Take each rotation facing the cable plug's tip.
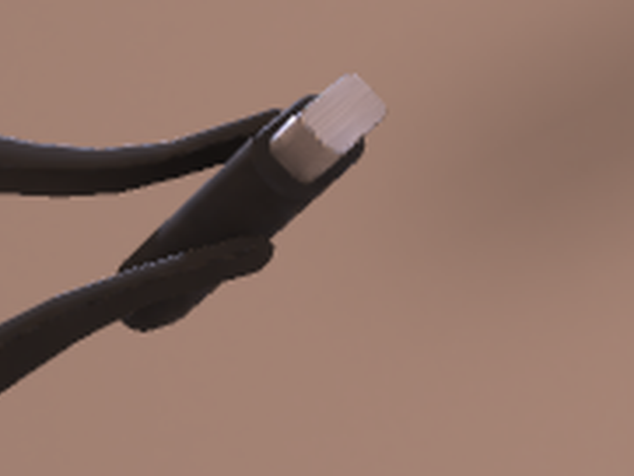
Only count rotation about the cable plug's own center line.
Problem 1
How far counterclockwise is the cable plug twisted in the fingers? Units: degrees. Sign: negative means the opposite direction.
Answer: -28.0
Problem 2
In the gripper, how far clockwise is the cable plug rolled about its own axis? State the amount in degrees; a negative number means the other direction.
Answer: +28.0
